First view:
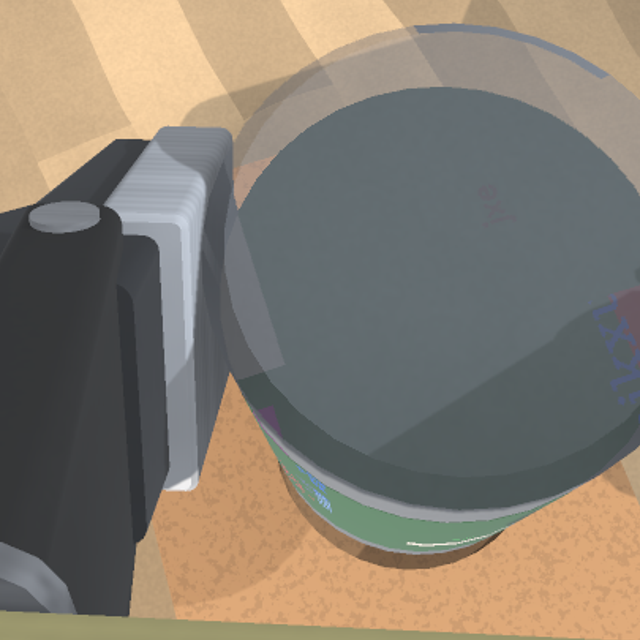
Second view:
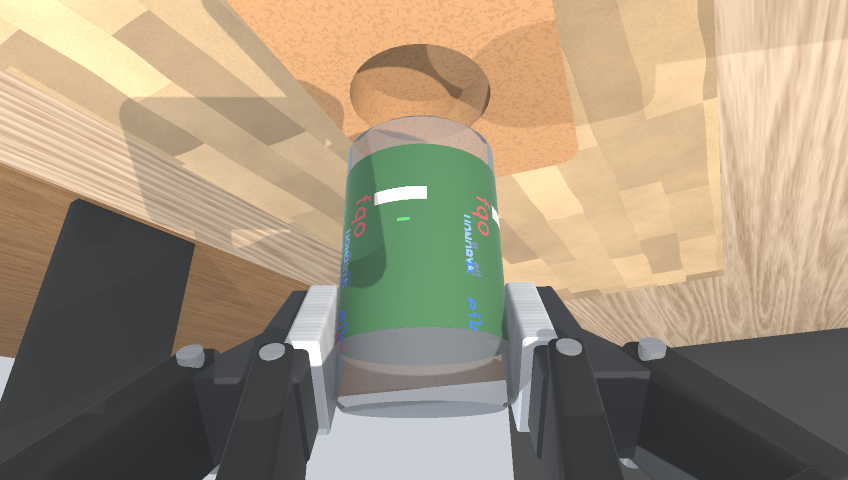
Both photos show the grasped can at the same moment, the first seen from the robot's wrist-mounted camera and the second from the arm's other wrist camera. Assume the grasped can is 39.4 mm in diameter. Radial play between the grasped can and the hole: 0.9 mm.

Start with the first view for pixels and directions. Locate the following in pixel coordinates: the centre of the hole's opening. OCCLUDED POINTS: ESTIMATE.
(407, 428)

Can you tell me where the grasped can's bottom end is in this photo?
(414, 402)

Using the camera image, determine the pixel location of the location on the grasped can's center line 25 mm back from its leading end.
(425, 360)

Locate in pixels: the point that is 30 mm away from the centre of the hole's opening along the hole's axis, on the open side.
(418, 389)

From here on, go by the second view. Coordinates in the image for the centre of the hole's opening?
(420, 98)

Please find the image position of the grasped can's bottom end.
(420, 157)

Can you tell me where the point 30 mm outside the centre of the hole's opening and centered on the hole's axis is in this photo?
(420, 186)

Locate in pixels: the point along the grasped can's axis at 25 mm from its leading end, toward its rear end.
(421, 239)

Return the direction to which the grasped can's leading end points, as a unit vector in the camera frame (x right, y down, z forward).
[-0.01, -0.90, 0.43]

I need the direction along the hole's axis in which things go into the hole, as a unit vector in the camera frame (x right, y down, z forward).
[-0.01, -0.90, 0.43]

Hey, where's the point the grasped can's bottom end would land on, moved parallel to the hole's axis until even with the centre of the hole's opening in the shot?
(420, 99)

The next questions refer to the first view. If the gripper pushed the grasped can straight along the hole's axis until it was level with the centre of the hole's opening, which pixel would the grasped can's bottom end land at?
(407, 427)
